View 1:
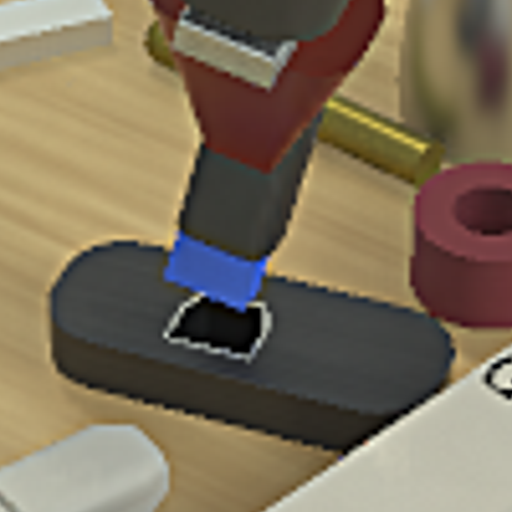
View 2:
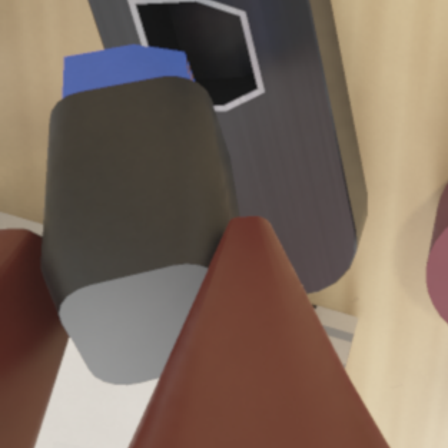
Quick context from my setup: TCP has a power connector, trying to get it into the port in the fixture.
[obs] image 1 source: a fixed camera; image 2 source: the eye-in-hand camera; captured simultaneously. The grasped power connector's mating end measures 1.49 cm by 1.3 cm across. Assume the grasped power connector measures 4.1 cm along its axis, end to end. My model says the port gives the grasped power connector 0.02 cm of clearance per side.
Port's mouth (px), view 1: [221, 323]
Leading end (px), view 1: [214, 282]
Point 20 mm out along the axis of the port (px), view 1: [220, 235]
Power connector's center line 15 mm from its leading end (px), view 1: [238, 206]
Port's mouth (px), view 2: [200, 55]
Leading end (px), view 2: [142, 96]
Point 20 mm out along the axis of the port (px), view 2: [149, 120]
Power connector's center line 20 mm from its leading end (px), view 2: [148, 193]
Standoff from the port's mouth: 12.4 mm
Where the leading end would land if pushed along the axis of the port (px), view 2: [174, 58]
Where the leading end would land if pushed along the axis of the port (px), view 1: [215, 336]
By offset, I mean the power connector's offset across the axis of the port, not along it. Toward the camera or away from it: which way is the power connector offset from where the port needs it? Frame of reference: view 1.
Toward
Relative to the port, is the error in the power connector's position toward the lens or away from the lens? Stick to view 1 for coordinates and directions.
Toward the lens
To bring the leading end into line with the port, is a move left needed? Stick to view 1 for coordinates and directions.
No
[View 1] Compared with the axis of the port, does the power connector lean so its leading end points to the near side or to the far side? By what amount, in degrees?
13° to the near side
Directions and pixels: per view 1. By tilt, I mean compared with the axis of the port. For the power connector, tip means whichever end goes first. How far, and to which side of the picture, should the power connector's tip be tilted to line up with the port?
16° to the right
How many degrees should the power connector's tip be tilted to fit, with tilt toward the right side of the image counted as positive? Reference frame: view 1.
16°
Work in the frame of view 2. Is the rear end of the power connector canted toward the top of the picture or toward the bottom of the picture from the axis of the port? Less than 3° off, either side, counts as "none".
Down
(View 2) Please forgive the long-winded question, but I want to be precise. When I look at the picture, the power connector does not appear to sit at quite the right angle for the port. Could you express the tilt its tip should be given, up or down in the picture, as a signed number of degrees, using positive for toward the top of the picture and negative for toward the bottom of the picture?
-10°
